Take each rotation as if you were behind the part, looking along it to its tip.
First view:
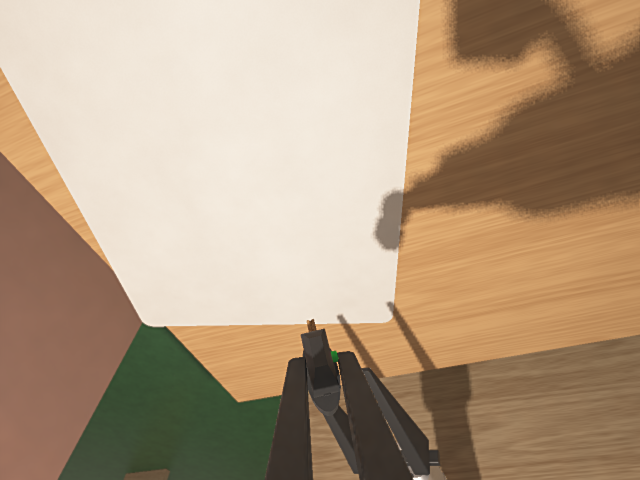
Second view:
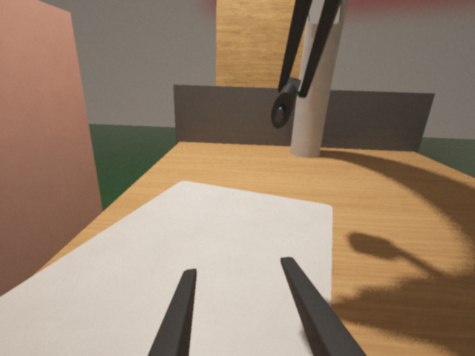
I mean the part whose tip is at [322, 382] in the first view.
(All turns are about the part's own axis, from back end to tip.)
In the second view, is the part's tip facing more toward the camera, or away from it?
toward
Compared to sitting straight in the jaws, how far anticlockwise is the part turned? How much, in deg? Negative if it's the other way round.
6
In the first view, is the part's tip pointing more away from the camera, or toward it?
away
